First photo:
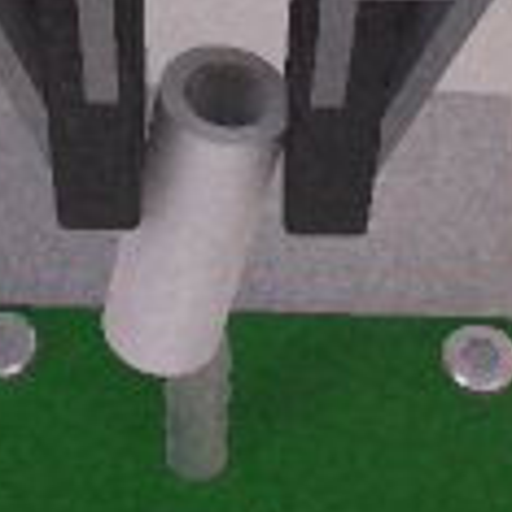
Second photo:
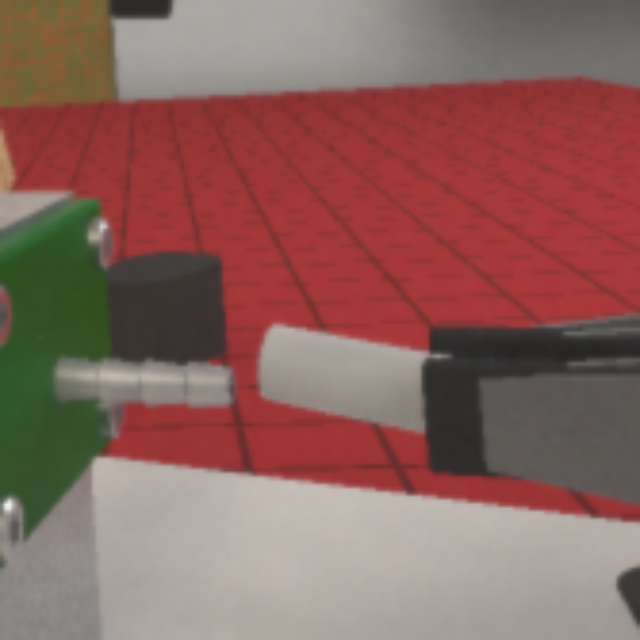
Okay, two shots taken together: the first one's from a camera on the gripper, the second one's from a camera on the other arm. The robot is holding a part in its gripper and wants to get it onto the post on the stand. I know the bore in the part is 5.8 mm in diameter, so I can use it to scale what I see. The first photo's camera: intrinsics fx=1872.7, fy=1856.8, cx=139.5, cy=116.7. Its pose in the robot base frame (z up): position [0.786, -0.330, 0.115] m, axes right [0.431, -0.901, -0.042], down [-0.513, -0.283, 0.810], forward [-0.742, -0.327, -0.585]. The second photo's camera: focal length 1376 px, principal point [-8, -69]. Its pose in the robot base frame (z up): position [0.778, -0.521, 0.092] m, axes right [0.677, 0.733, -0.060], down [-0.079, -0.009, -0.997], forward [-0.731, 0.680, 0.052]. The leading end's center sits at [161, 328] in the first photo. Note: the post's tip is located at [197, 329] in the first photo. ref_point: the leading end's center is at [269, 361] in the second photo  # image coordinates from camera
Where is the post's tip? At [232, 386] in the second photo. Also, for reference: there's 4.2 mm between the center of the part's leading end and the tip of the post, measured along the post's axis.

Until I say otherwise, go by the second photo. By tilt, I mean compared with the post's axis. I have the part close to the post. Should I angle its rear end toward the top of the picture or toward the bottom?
Top
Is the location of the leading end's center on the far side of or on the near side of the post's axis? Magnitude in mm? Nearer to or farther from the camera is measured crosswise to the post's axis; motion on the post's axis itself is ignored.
2 mm to the far side
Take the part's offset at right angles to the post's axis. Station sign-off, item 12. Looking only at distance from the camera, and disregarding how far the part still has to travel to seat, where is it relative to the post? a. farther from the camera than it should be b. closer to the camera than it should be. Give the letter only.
a
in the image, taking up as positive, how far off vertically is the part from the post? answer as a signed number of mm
+3 mm
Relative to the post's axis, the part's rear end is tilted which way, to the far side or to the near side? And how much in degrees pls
7.6° to the near side
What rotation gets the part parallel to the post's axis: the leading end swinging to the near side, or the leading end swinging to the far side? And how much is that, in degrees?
7.6° to the near side
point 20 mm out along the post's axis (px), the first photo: [199, 187]
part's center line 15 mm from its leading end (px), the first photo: [195, 204]
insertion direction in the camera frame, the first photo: [0.02, 0.59, 0.81]
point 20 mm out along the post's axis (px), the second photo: [402, 393]
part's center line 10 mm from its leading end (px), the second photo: [350, 377]
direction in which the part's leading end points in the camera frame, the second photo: [-0.86, -0.03, 0.50]
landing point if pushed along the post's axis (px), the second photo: [235, 360]
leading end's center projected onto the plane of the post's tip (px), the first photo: [161, 355]
